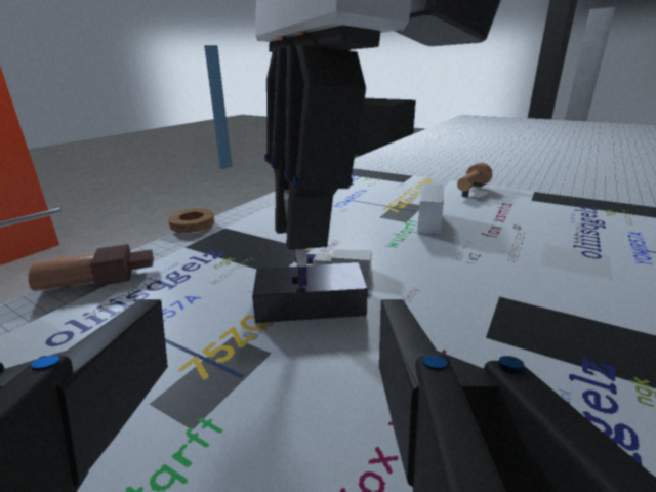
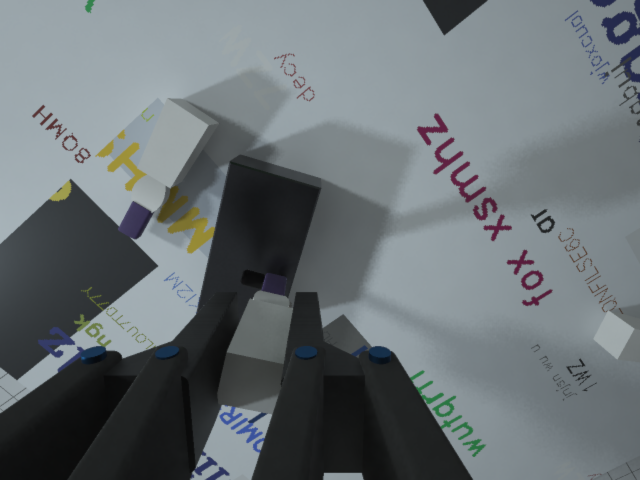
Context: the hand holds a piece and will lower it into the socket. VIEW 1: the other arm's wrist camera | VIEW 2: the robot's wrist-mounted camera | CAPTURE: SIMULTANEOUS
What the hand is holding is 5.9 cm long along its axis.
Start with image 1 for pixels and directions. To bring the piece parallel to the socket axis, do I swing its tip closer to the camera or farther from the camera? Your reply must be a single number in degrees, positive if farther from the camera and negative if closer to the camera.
-1

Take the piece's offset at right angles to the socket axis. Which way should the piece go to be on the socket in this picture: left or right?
left

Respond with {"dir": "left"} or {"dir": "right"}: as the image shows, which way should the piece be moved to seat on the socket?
{"dir": "left"}

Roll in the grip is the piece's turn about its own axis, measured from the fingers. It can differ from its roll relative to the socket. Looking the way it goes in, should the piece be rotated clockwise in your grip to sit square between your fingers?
No

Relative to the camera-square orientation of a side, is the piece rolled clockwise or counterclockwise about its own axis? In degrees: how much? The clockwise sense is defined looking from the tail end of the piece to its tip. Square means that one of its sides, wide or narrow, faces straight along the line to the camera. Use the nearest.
Unclear from this view: somewhere between 3° clockwise and 32° counterclockwise. I'd look again from closer, or from another side.

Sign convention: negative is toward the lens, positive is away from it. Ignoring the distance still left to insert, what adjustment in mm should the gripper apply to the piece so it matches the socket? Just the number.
8.4

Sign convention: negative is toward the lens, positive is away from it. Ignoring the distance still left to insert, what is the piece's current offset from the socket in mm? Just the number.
-8.4
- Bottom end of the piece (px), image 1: (302, 282)
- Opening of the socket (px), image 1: (297, 280)
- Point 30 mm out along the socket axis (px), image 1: (295, 238)
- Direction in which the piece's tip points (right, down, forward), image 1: [0.01, 0.90, 0.43]
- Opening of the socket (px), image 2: (253, 279)
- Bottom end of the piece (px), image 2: (275, 280)
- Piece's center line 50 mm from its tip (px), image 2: (258, 362)
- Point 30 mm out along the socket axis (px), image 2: (239, 319)
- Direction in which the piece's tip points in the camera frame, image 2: [-0.02, -0.33, 0.94]
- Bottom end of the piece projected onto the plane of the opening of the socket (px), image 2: (276, 277)
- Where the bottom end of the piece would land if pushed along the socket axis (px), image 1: (302, 286)

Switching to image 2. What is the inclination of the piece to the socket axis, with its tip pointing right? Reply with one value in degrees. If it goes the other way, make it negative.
-1
